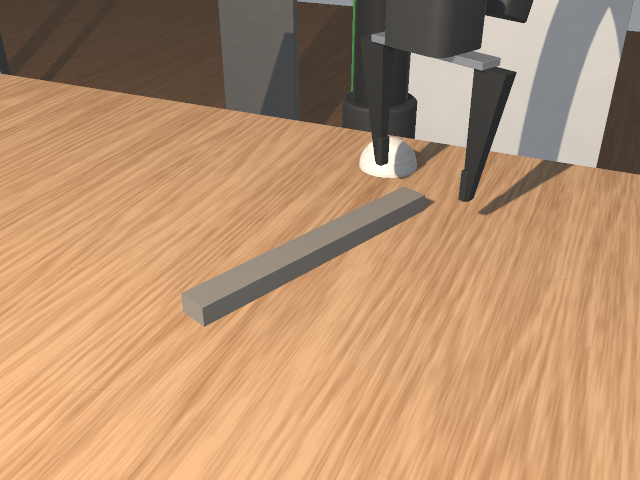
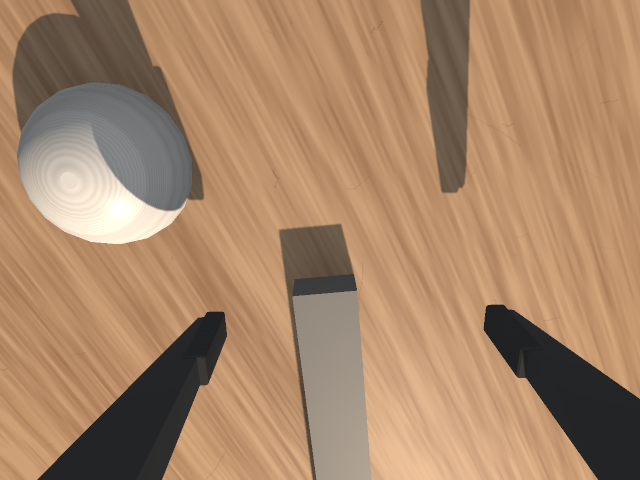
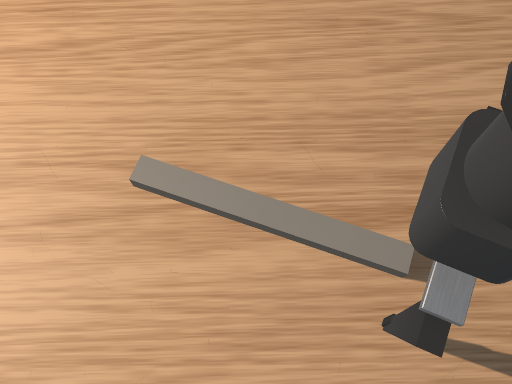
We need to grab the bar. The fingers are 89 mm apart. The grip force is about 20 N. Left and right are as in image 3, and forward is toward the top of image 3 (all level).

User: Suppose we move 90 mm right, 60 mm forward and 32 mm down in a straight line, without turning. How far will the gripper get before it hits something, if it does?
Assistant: About 45 mm
